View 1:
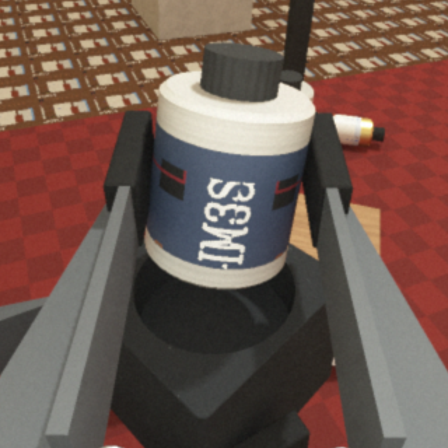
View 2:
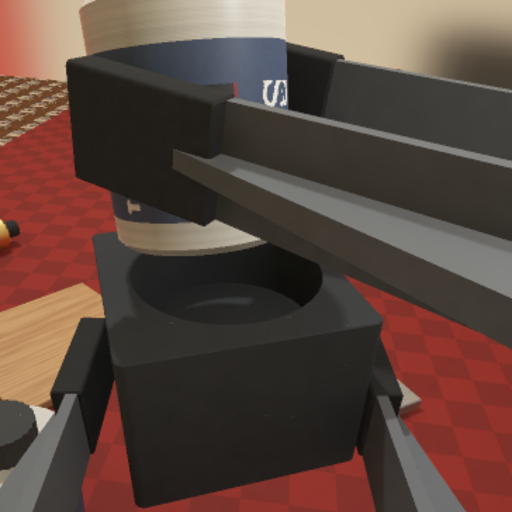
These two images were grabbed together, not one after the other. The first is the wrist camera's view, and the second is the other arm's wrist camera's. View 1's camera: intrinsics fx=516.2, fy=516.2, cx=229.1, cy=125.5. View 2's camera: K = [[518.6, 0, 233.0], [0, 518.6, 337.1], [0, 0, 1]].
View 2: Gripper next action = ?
Tilt the held bottle's back end 5 degrees right and 12 degrees toward the camera, pivoting on its leading end. Shift the held bottle 5.7 mm right and 3.6 mm toward the camera. Then push it straight in.
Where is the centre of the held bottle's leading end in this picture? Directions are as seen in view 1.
[215, 248]
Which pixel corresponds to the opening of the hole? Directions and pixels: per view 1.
[214, 283]
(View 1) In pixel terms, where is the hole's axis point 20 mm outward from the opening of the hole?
[214, 238]
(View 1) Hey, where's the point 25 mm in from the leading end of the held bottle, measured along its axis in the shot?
[225, 181]
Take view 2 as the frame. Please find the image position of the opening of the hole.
[226, 270]
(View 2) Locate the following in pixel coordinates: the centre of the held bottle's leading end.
[206, 233]
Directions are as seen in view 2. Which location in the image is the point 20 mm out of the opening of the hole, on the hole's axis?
[227, 202]
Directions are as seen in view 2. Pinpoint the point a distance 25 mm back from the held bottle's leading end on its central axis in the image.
[196, 137]
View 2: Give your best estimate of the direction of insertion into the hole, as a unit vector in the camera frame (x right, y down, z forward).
[-0.01, 0.81, 0.59]
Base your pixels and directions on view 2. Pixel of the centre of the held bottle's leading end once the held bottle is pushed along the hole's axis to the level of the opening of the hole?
[206, 264]
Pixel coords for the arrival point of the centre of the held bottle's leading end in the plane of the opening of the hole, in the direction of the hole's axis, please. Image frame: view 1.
[215, 268]
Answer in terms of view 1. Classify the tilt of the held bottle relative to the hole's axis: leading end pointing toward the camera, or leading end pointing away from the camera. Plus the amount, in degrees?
10 degrees toward
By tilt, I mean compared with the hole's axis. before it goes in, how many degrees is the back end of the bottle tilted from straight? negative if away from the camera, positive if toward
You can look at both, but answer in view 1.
-10°
